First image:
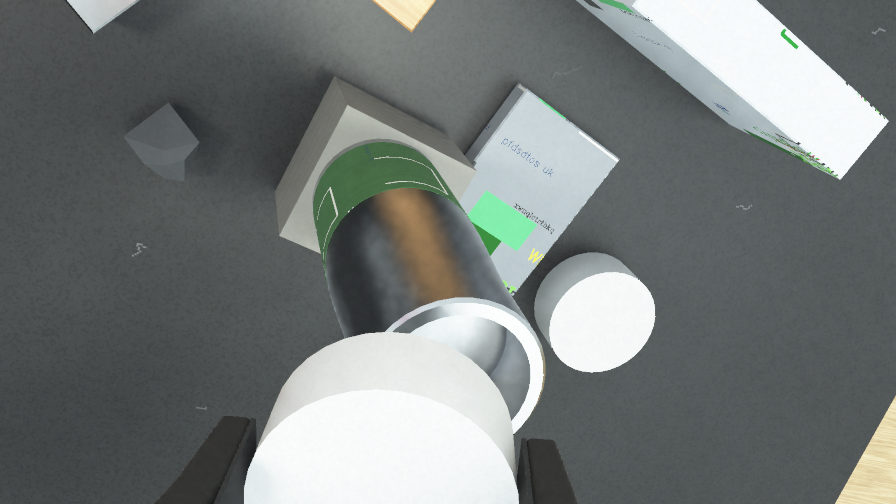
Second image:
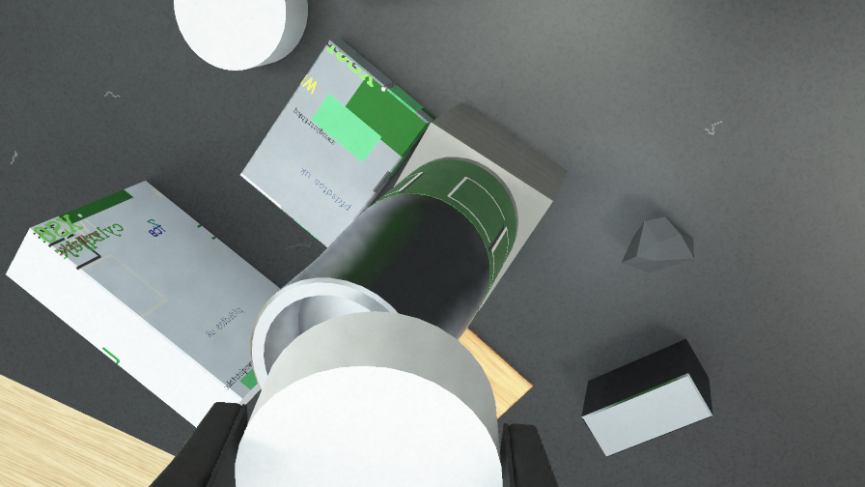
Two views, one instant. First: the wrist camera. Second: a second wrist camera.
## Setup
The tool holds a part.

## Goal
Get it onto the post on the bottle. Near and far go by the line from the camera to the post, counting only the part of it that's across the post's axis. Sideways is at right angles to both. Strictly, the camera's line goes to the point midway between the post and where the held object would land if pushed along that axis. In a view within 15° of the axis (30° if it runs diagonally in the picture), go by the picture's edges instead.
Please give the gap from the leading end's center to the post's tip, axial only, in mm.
15.6 mm
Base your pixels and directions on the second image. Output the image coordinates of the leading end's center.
(378,417)
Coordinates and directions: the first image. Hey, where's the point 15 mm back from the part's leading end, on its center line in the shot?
(383,495)
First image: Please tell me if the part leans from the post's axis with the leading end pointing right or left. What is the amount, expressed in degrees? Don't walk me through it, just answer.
Right, 12.3°
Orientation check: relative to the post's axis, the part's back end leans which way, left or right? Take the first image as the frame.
Left
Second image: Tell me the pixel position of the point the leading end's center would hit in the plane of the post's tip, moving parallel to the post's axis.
(404,377)
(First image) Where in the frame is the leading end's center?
(391,440)
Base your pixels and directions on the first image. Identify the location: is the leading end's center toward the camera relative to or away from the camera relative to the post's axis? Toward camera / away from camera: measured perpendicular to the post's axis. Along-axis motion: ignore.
Toward
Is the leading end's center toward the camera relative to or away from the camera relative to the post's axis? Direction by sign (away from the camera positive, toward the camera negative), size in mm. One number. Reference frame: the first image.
-4.3
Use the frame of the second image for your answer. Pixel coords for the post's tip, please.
(333,366)
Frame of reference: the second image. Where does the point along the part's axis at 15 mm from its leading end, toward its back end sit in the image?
(370,469)
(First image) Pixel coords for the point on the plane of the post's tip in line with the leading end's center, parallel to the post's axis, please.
(379,392)
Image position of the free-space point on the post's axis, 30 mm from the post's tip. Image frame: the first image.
(496,484)
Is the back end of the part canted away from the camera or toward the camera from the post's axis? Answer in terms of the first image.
Toward
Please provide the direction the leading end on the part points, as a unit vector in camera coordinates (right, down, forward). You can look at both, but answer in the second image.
[0.02, -0.36, 0.93]
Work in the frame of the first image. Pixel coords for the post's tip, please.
(455,385)
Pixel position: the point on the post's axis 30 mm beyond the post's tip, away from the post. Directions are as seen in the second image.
(266,446)
